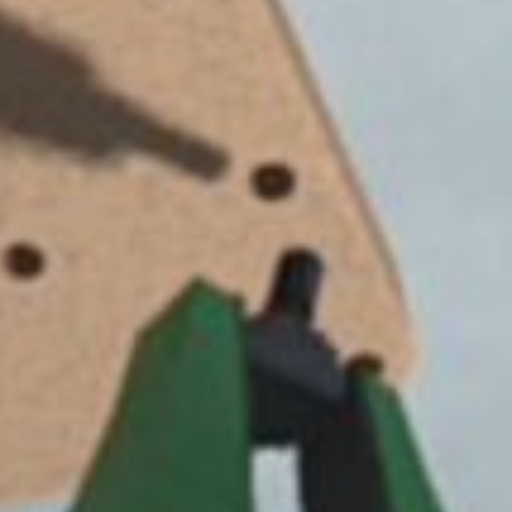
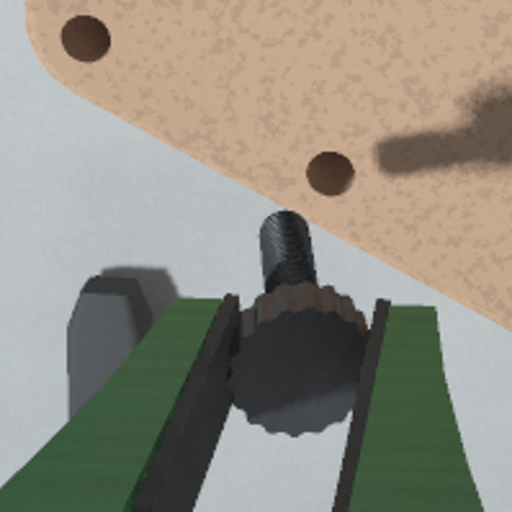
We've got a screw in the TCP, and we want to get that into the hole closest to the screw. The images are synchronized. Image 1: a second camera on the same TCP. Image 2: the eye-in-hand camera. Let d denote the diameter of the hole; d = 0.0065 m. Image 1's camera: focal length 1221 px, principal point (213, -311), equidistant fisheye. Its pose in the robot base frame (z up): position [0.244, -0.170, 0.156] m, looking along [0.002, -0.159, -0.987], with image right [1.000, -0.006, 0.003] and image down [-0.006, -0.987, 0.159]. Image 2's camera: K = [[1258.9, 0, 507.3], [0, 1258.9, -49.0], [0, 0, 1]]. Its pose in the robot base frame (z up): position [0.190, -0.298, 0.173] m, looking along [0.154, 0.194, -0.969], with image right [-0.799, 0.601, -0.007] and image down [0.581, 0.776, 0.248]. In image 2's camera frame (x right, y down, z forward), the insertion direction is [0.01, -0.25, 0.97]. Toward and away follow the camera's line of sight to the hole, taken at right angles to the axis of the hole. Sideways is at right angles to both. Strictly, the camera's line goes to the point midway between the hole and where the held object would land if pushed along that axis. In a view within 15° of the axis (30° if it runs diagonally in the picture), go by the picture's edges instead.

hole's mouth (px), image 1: (272, 182)
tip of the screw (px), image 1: (300, 266)
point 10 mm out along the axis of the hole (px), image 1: (276, 224)
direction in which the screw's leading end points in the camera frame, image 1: [0.17, 0.00, 0.98]
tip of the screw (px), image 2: (284, 231)
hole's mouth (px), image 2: (330, 174)
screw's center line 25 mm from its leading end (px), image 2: (299, 348)
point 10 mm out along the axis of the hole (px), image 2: (319, 207)
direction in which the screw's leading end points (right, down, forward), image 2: [-0.23, -0.26, 0.94]
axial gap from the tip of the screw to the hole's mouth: 16 mm
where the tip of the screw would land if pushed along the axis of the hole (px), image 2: (306, 174)
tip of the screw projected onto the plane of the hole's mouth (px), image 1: (292, 193)
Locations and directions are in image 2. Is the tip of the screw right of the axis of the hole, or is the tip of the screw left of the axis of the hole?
left
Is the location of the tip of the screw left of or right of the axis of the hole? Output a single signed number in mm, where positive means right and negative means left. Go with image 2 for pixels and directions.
-3
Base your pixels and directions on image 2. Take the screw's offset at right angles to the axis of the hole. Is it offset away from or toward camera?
Away
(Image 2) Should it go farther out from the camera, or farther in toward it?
Farther in toward the camera, 1 mm.
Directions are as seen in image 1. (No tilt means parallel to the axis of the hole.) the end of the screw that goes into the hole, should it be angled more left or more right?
left
